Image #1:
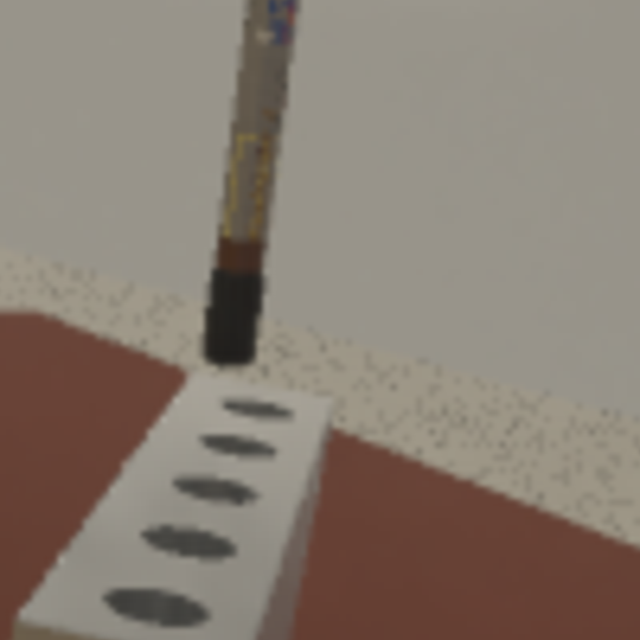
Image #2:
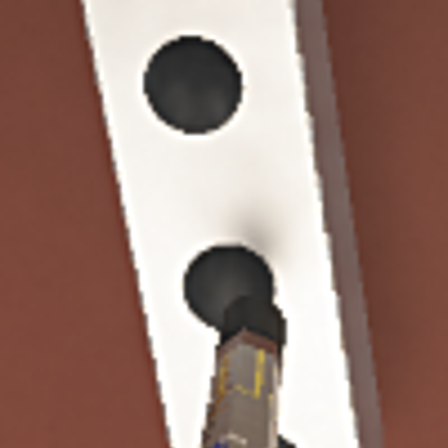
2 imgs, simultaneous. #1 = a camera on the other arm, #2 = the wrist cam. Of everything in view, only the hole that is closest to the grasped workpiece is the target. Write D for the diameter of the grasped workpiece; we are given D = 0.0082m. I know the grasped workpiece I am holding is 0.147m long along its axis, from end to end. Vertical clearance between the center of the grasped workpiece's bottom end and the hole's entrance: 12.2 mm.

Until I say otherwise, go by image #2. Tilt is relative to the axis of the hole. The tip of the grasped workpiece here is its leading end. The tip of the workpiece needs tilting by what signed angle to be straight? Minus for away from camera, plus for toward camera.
+4°
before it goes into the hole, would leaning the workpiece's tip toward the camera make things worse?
no
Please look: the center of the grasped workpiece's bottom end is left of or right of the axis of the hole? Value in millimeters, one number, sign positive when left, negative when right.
-4
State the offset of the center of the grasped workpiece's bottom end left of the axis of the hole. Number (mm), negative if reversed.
-4
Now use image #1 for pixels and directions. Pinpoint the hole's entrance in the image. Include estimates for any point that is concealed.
(238, 446)
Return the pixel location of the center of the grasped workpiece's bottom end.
(226, 362)
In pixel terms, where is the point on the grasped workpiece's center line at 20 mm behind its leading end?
(243, 232)
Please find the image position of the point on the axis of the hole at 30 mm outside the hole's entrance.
(273, 251)
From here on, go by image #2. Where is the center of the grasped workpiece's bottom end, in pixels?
(253, 323)
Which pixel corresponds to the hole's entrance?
(229, 288)
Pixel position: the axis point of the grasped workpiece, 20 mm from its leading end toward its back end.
(247, 378)
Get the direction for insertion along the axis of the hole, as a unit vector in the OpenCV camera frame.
[-0.02, -0.49, 0.87]
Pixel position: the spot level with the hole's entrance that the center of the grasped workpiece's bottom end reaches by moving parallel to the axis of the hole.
(259, 288)
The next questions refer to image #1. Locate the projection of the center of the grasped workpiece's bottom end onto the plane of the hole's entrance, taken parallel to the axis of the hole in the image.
(213, 440)
